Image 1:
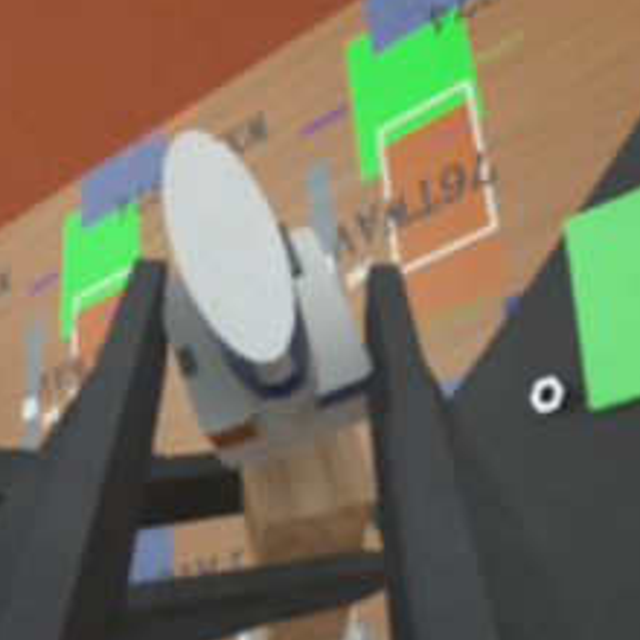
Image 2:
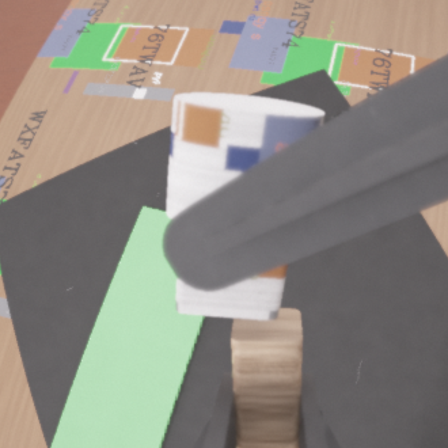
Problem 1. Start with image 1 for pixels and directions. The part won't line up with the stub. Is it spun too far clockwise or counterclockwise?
It's spun 5° too far counterclockwise.
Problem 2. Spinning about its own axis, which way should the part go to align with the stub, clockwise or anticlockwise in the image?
It should go clockwise.
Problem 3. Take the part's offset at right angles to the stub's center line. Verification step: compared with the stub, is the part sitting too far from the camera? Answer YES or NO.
YES
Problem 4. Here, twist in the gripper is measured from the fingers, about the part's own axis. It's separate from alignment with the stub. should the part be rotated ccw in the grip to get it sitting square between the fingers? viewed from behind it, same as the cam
no
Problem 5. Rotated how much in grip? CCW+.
+21°
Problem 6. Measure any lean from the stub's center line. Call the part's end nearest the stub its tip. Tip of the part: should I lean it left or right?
Left.
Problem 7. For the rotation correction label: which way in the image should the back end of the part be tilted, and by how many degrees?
Right, 7°
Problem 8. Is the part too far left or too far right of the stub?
left
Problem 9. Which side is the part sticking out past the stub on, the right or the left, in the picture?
left
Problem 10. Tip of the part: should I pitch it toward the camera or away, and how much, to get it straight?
Toward, 11°
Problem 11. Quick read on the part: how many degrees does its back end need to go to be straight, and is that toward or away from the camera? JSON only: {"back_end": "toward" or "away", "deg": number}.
{"back_end": "away", "deg": 11}
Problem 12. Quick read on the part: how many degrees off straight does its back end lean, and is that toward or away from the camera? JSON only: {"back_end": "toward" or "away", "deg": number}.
{"back_end": "toward", "deg": 11}
